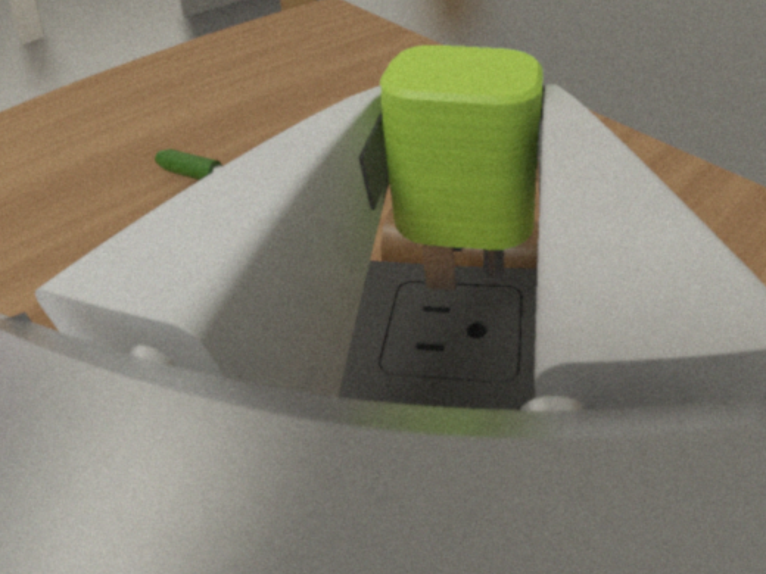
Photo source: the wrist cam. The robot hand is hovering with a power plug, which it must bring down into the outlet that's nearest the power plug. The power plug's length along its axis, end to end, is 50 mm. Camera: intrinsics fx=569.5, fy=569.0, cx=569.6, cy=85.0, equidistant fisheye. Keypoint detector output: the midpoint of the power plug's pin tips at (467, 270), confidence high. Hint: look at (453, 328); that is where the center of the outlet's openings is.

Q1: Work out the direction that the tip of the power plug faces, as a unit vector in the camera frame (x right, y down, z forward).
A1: [-0.08, 0.90, 0.43]

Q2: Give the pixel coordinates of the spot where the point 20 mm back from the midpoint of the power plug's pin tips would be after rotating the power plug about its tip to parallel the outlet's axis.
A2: (461, 201)

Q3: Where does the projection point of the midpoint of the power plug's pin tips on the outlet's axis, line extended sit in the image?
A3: (444, 268)

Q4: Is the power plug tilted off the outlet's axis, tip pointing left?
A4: yes

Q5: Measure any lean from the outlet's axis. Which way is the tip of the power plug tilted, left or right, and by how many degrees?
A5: Left, 2 degrees

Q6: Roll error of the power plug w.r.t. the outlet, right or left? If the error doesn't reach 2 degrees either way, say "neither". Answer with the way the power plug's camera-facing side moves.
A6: neither

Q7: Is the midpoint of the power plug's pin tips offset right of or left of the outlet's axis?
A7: right

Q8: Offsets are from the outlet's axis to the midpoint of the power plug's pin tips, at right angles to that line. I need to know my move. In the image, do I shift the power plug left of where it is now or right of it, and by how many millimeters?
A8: Left of it, 5.1 mm

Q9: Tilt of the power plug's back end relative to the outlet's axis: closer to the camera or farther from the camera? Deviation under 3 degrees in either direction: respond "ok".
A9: ok

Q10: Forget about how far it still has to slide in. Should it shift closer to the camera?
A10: No

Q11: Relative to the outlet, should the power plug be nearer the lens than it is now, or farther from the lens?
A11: Farther
